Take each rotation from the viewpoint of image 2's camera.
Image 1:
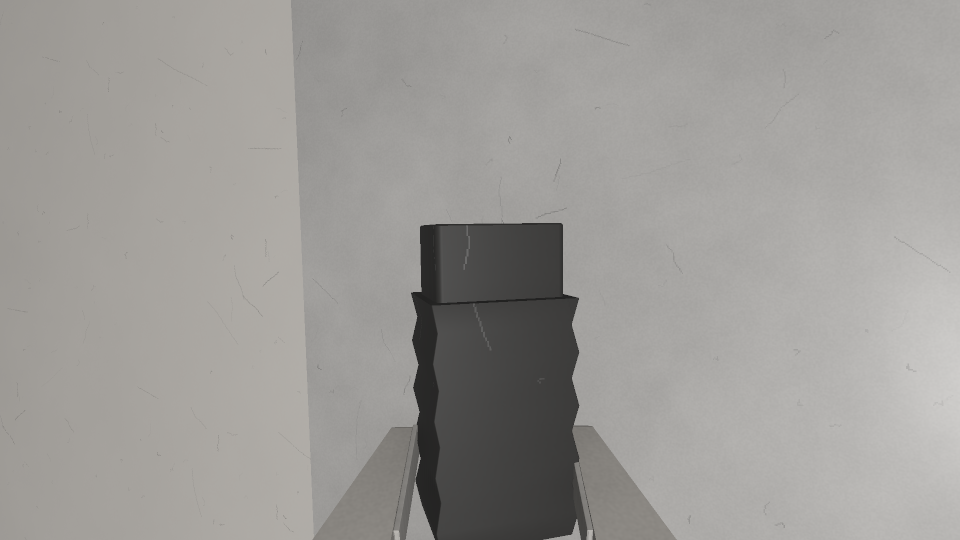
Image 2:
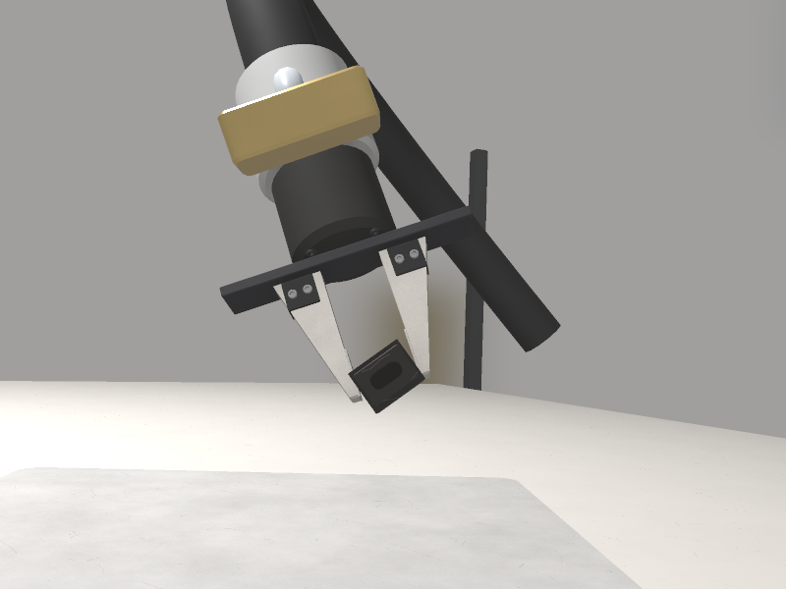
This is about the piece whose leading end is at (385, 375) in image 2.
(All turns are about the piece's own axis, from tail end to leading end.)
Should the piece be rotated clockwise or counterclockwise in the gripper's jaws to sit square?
Clockwise
